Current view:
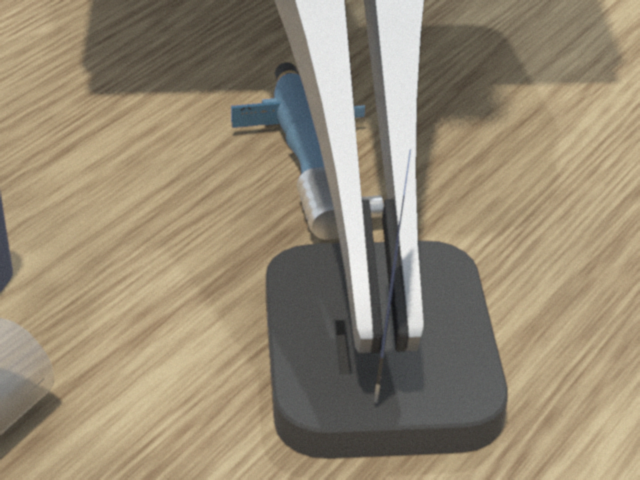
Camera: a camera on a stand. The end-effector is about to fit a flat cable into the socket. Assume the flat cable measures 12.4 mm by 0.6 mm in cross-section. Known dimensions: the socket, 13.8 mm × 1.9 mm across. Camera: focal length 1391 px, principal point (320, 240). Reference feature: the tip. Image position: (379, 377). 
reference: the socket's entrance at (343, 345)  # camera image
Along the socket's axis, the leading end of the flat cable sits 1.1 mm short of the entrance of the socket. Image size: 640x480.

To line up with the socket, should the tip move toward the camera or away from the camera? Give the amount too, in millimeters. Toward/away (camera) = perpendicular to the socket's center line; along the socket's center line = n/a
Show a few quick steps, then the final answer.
Tip at (379, 377), socket at (343, 345)
Gap along the axis ≈ 1.1 mm
Pushed straight in, it lands at (378, 381)
Its miss has a component of 34.2 px toward the camera
Scale that way ≈ 4.05 px/mm
Offset = 34.2 / 4.05 = 8.4 mm
So: Away, 8.4 mm

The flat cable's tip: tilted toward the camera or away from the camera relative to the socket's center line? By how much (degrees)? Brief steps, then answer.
Tip at (379, 377)
30 mm back along its center line: (398, 236)
If it were straight, that would be at (388, 239)
The difference has a component of 4.0 px away from the camera
At about 4.02 px/mm, that's 4.0 / 4.02 = 1.0 mm
Its upper end leans asin(1.0 / 30) = 2° that way, so its tip points toward the camera
So: Toward, 2 deg

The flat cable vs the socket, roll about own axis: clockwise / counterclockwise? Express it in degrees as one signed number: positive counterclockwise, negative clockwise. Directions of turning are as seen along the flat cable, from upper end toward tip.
-12

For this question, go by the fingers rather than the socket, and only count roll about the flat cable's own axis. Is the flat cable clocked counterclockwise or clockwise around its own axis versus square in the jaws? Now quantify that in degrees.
Clockwise, 12 deg

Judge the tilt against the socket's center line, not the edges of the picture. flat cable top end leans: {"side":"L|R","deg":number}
{"side":"R","deg":3}
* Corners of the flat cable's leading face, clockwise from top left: (380, 352), (384, 353), (377, 402), (373, 402)
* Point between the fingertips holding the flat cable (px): (389, 344)
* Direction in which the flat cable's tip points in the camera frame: [-0.07, 0.79, 0.61]
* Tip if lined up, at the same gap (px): (343, 340)
